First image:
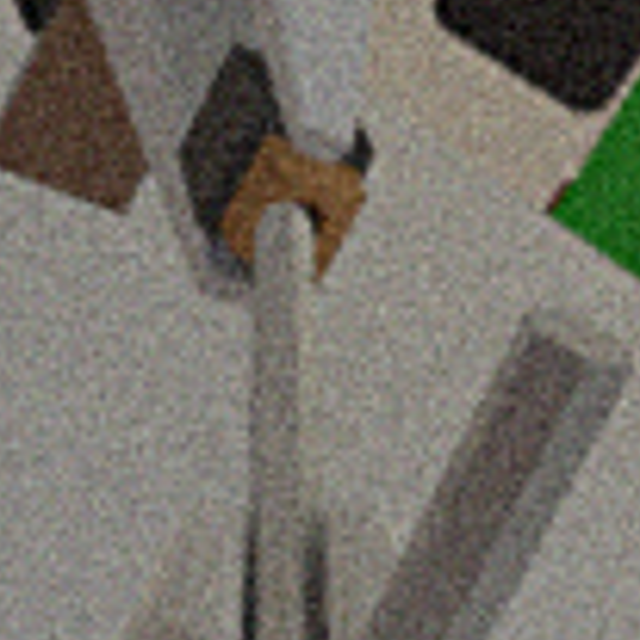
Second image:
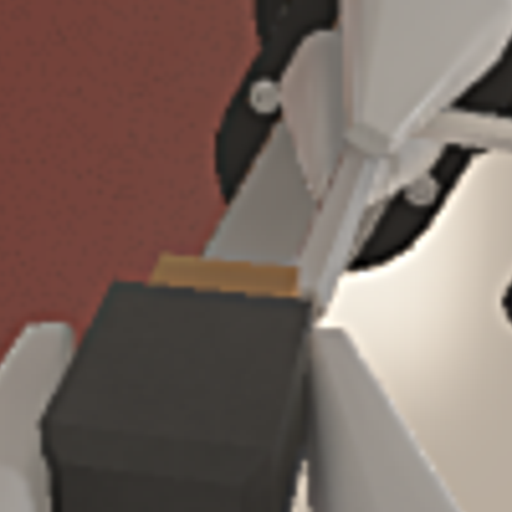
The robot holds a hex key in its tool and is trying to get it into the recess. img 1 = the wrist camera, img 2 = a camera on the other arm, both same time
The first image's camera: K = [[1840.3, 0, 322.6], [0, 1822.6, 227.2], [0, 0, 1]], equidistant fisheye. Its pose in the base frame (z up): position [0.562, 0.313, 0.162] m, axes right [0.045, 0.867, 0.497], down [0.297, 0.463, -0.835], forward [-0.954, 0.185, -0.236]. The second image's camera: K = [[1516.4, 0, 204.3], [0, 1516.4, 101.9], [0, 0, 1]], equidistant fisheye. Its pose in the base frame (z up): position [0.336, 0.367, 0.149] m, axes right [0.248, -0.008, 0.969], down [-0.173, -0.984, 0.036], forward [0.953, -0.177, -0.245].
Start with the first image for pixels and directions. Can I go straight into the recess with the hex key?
No. Tilt the hex key's tail end 7° right and 7° away from the camera, pivoting on its leading end. Roll it 4° clockwise, as seen from its tail end. Move the hex key 1.1 mm right and 5.7 mm away from the camera. Then slide it straight in.
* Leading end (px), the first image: (283,225)
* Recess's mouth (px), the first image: (299,226)
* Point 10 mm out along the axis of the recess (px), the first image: (320,284)
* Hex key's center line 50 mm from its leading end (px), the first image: (285,599)
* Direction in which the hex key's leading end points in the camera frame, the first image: [-0.02, -0.35, 0.94]
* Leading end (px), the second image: (299,308)
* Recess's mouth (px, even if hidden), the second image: (230,313)
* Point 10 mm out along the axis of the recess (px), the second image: (254,245)
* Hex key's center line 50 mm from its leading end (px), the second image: (361,153)
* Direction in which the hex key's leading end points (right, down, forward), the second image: [-0.19, 0.18, -0.97]
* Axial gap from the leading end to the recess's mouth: 10.2 mm
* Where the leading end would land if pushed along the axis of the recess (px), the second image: (279,383)
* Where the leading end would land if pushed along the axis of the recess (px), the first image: (263,169)
